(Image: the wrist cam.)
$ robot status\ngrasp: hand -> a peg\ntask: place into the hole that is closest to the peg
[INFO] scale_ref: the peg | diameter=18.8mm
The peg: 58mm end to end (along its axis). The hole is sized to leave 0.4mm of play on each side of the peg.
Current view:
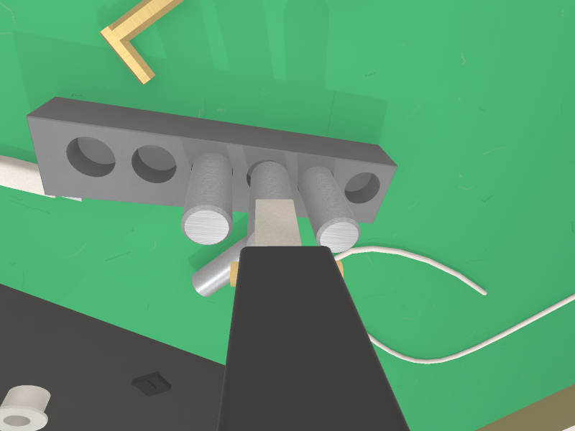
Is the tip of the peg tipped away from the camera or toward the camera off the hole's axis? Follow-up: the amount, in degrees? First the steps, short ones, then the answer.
If it were straight, the peg would be seen about 29° from end-on
It's seen about 25° from end-on
Its rear end leans 29 - 25 = 4° toward the camera, so its tip points away from the camera
So: Away, 4°
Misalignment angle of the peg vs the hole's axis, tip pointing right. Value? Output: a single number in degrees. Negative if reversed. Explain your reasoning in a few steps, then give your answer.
Tip at (269, 177)
20 mm back along its center line: (270, 197)
If it were straight, that would be at (274, 199)
The difference has a component of 2.9 px left
At about 2.23 px/mm, that's 2.9 / 2.23 = 1.3 mm
Its rear end leans asin(1.3 / 20) = 4° that way, so its tip points right
So: 4
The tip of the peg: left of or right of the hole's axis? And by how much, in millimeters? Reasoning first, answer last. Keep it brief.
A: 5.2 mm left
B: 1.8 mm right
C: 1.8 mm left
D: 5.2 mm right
Tip at (269, 177), hole at (266, 177)
Gap along the axis ≈ 0.9 mm
Pushed straight in, it lands at (269, 177)
Its miss has a component of 3.5 px right
Scale that way ≈ 2.0 px/mm
Offset = 3.5 / 2.0 = 1.8 mm
So: B
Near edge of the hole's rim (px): (262, 160)
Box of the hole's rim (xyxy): [246, 159, 285, 194]
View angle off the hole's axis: 29°
